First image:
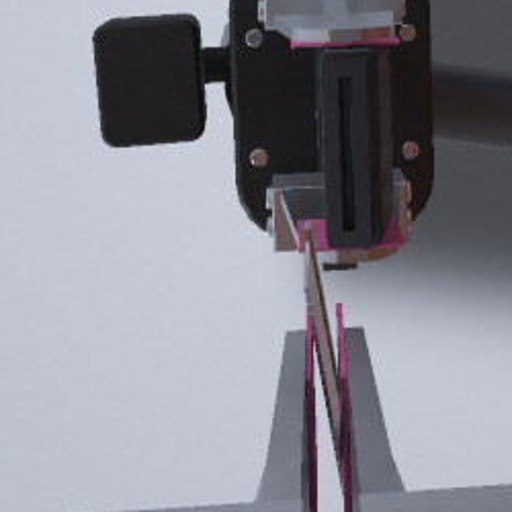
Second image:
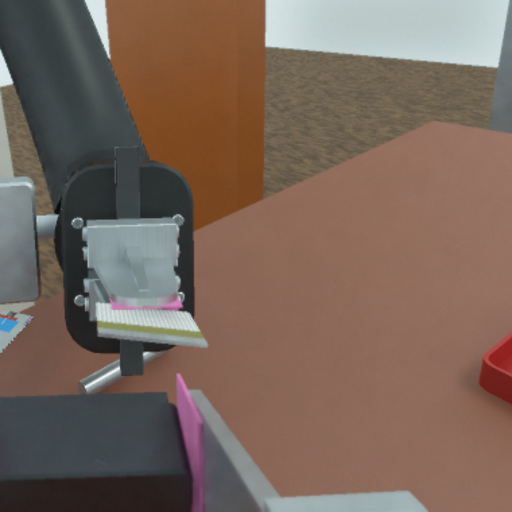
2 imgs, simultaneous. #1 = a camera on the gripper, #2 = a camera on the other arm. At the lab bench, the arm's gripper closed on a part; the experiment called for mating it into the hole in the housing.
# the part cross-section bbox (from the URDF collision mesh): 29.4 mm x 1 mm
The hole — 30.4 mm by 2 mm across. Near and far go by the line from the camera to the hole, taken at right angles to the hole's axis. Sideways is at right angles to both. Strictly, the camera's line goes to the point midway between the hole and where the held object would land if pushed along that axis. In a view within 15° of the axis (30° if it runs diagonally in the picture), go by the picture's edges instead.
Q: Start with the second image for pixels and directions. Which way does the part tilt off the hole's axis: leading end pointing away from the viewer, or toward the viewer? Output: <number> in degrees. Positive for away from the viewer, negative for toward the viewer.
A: -12
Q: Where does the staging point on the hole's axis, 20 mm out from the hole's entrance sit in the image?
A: [82, 358]
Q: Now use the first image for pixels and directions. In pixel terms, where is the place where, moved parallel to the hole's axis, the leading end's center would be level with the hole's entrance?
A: [351, 248]
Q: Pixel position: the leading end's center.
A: [323, 307]
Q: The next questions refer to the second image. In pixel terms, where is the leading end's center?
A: [153, 340]
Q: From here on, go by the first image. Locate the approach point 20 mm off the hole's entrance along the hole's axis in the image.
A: [326, 184]
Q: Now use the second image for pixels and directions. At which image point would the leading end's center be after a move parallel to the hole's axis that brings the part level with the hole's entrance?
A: [166, 409]
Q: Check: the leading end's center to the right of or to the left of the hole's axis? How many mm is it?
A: Right, 18.5 mm
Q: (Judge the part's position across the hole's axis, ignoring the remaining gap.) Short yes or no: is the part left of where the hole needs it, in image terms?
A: No
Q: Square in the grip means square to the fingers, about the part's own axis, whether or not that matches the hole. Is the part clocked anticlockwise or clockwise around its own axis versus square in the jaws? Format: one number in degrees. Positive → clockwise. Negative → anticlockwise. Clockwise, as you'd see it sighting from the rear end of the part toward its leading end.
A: -8
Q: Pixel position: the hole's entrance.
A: [82, 411]
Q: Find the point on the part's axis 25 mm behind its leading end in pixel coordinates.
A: [143, 311]
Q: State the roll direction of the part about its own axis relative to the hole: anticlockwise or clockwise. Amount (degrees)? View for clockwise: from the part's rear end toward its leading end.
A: Anticlockwise, 8°
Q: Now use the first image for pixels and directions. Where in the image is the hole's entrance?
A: [346, 155]
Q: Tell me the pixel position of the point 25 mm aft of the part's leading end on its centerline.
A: [325, 382]
